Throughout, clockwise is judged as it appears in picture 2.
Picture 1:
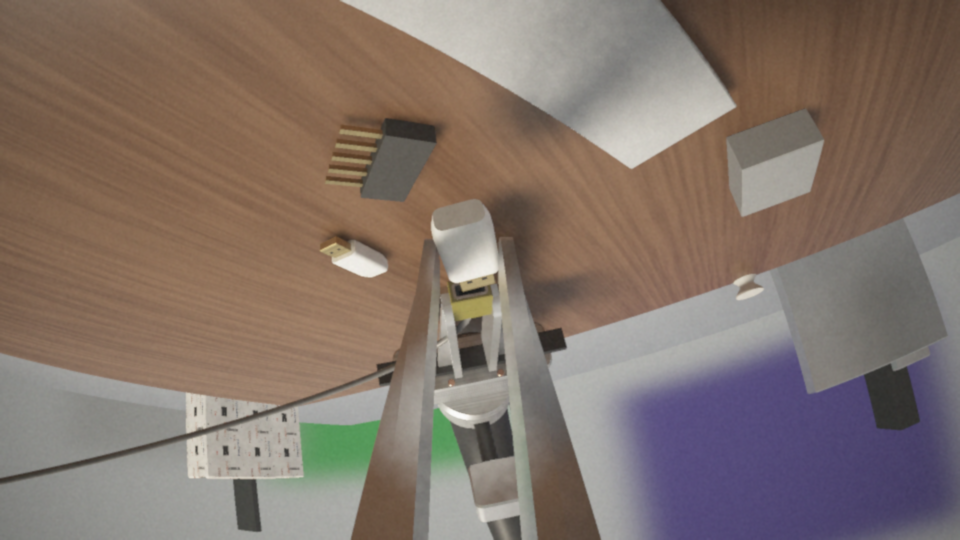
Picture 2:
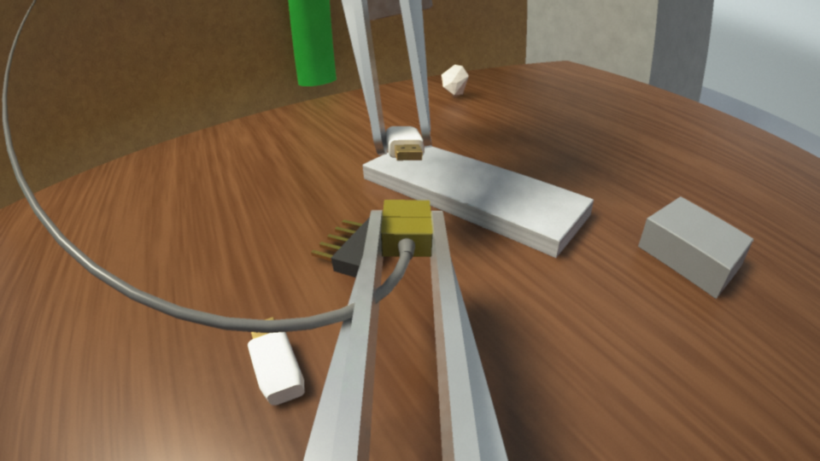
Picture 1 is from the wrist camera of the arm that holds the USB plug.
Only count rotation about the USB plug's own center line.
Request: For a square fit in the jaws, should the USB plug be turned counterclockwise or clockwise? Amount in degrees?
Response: Counterclockwise, 11.3 deg
